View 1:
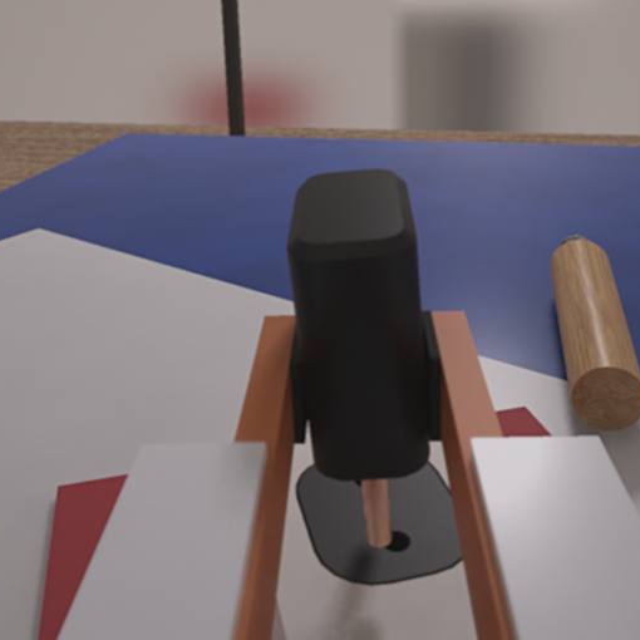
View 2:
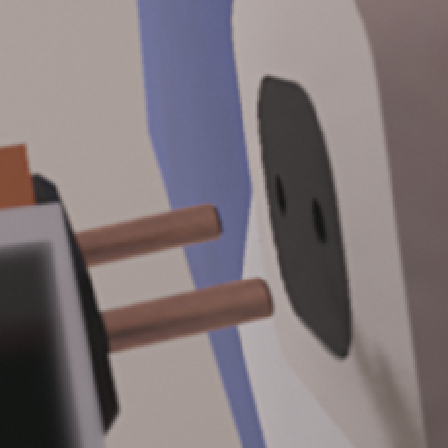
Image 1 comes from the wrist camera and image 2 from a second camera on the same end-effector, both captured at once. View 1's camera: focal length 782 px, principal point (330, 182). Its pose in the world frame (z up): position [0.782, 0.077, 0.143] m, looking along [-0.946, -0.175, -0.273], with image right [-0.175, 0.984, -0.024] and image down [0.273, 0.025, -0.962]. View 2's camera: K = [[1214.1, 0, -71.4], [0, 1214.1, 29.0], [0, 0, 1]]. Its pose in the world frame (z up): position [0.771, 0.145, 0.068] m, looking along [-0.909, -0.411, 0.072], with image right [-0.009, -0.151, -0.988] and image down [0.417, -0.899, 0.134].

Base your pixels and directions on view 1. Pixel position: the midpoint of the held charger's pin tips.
(377, 500)
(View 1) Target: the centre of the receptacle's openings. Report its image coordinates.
(380, 508)
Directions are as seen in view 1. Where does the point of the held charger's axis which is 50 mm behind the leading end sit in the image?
(355, 256)
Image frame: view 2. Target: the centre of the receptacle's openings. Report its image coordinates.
(298, 209)
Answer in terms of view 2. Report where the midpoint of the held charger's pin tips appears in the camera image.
(241, 255)
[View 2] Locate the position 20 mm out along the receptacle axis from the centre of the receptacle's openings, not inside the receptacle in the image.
(127, 230)
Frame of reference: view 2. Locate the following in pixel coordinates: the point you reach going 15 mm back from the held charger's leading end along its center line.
(109, 284)
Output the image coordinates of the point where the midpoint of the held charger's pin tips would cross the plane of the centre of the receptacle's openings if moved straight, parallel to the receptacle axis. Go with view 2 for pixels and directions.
(318, 246)
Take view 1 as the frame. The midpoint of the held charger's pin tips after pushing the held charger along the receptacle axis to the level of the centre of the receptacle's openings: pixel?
(378, 538)
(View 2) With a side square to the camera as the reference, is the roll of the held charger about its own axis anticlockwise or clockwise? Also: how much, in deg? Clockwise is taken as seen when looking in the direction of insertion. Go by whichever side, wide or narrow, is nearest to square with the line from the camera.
Clockwise, 29°
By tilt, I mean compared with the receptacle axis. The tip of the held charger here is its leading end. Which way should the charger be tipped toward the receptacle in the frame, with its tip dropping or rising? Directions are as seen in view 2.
dropping
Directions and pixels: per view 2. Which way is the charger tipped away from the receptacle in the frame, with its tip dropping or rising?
rising
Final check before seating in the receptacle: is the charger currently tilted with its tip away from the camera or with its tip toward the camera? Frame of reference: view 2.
It is tilted with its tip 2° away from the camera.
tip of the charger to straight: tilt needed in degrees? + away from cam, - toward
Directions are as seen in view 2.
-2°
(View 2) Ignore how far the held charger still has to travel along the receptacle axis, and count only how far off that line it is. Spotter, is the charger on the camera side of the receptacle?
Yes
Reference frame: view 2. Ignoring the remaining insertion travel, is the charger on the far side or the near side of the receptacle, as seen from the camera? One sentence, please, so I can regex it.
It is on the near side.
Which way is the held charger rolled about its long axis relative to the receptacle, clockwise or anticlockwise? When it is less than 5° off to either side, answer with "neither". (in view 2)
Clockwise
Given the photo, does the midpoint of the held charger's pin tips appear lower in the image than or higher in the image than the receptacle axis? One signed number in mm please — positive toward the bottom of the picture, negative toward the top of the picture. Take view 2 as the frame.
4.4
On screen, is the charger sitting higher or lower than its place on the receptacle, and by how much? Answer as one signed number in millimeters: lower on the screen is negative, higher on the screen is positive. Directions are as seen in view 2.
-4.4 mm
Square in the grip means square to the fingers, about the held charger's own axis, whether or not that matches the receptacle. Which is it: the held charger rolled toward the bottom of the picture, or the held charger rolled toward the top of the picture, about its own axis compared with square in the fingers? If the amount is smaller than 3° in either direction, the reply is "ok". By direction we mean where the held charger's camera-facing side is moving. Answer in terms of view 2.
ok
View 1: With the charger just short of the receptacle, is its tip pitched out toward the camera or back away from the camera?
Back away from the camera
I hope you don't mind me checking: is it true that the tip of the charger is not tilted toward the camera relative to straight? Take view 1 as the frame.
Yes
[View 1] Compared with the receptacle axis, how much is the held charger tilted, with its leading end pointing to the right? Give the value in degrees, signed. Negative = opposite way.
4
